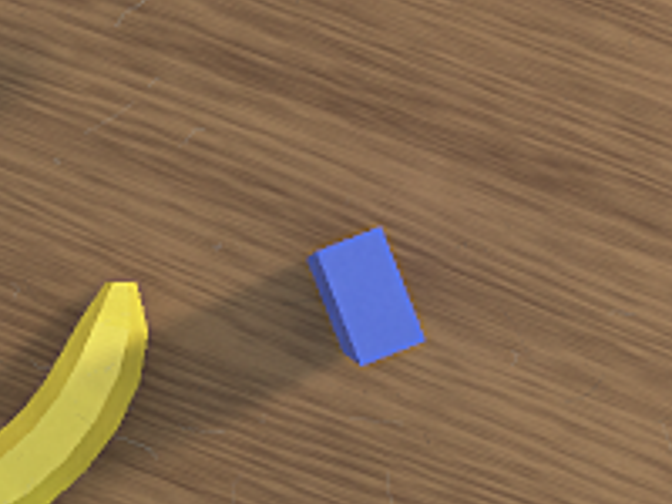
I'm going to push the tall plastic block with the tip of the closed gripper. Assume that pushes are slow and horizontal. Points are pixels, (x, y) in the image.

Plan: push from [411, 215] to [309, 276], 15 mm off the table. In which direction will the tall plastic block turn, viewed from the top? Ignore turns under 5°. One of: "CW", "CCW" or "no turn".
CCW
